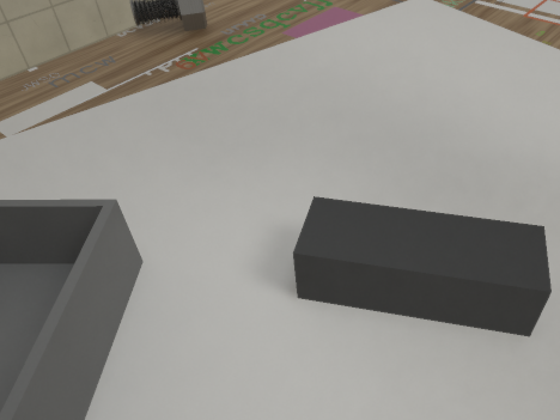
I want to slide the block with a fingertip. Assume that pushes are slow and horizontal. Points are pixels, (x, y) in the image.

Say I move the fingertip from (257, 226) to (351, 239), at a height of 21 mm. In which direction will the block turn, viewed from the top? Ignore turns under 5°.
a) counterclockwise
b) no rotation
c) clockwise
b

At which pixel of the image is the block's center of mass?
(416, 263)

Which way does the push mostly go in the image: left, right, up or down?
right
